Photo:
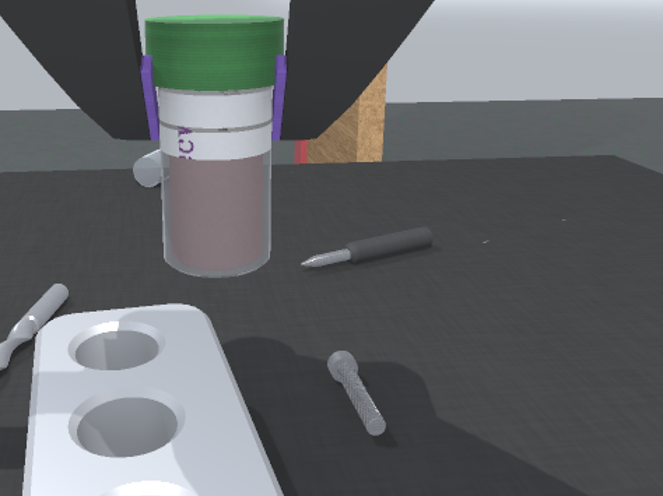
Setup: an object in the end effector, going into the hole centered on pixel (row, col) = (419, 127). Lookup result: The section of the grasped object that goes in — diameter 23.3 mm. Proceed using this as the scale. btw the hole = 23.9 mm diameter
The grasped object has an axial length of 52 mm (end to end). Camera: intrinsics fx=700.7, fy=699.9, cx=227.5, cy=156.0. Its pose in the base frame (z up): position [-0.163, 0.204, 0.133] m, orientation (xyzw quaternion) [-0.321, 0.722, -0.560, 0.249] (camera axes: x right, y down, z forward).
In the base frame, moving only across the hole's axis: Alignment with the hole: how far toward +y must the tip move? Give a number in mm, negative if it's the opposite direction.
13.9

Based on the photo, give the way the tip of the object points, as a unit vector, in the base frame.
[0.00, -0.01, -1.00]

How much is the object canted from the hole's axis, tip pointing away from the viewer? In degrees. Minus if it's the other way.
0

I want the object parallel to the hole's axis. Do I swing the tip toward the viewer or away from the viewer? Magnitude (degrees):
0°

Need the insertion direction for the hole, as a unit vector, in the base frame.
[0.00, 0.00, -1.00]

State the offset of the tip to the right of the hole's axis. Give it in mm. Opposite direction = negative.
21.3

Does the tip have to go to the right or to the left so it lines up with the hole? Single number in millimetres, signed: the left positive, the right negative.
21.3

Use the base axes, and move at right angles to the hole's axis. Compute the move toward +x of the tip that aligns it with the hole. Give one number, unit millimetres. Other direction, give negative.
16.9

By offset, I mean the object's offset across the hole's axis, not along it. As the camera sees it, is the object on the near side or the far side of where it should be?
the near side

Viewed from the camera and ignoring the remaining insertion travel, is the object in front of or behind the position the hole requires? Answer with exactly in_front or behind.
in_front
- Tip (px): (217, 257)
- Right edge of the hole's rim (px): (177, 416)
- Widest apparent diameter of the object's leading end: 95 px
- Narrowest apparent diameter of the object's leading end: 38 px
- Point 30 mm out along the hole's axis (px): (122, 304)
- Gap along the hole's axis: 42.8 mm
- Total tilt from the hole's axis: 0°
